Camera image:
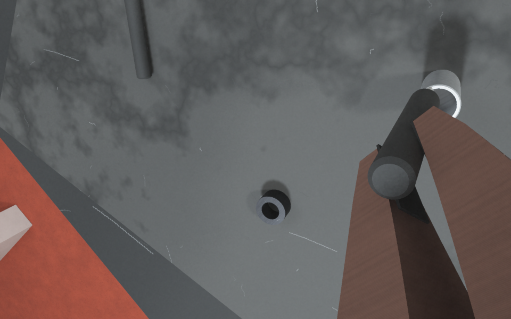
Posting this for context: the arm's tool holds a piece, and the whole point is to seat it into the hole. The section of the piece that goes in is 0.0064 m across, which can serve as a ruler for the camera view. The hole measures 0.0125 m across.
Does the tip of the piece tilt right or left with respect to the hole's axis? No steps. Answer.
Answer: Right
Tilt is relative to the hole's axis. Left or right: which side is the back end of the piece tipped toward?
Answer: Left
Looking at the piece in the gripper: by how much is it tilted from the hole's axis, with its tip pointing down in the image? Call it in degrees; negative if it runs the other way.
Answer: 0
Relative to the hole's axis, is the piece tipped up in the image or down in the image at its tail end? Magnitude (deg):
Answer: 0°
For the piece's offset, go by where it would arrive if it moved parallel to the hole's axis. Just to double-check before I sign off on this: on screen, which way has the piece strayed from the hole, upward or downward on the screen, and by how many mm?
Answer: Upward, 8.7 mm
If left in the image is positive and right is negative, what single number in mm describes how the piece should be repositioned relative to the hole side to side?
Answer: -3.1 mm
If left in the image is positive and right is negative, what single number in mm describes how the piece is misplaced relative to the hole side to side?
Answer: +3.1 mm
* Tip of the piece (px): (430, 88)
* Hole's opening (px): (437, 105)
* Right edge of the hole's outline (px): (456, 107)
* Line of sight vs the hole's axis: 14°
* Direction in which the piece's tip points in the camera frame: [0.43, -0.35, 0.83]
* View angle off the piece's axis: 12°
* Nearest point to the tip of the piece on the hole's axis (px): (436, 115)
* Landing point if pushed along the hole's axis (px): (432, 80)
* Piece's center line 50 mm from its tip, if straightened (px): (418, 134)
